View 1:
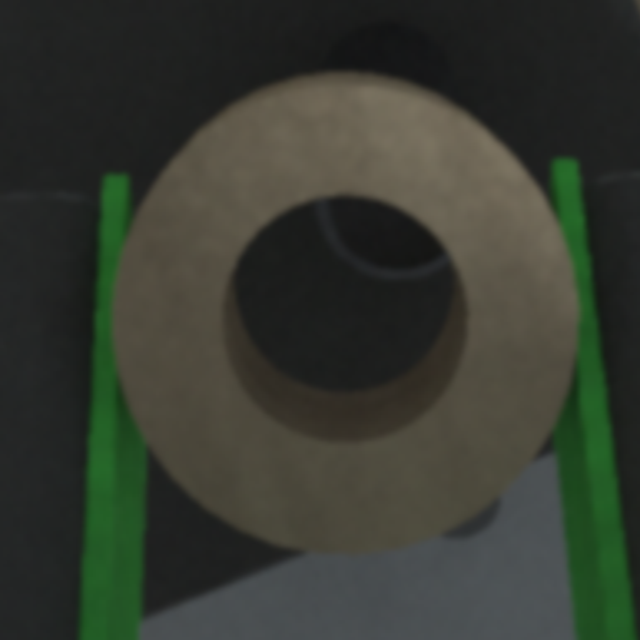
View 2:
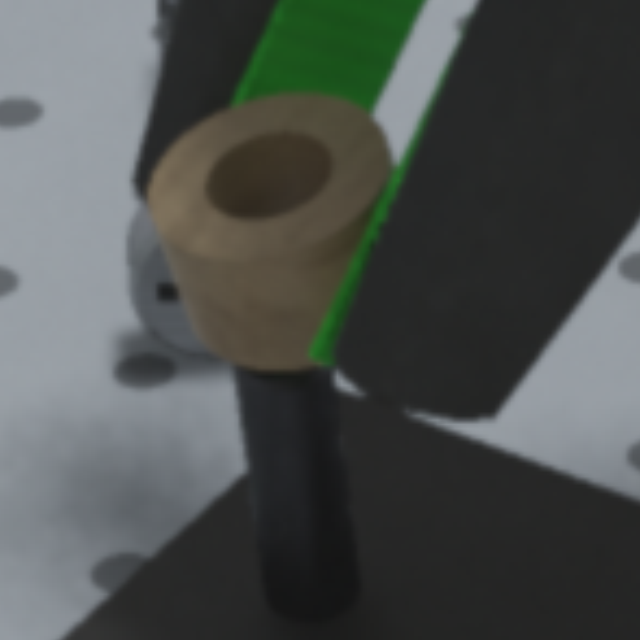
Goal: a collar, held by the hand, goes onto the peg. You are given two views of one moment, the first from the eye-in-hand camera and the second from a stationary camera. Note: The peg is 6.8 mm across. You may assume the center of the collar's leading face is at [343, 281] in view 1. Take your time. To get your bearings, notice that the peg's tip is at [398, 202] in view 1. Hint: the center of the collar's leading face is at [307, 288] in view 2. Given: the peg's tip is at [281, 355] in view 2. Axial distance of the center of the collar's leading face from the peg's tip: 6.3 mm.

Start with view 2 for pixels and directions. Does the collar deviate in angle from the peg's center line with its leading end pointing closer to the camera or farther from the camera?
farther
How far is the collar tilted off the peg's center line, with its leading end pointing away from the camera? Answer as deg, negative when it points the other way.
5
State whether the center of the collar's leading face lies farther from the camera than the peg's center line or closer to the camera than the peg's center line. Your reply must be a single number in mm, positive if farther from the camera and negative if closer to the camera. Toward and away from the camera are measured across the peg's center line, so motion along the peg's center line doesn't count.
-1
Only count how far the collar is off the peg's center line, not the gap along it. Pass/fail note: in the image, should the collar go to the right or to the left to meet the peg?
To the left
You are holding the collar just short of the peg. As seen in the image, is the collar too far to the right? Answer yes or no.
Yes
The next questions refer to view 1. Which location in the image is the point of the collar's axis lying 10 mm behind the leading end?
[345, 318]
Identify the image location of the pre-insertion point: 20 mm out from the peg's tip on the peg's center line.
[417, 366]
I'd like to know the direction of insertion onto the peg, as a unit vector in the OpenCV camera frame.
[0.00, -0.12, 0.99]
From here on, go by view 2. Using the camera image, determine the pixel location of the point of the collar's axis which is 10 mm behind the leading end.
[269, 175]
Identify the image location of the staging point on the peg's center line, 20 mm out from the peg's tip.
[249, 106]
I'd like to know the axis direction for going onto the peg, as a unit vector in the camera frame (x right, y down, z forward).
[0.03, 0.74, 0.67]
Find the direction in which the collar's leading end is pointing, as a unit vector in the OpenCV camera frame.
[0.17, 0.66, 0.73]
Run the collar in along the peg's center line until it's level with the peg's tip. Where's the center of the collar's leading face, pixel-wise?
[317, 364]
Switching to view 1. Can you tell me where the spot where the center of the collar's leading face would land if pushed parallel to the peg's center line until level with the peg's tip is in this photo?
[342, 235]
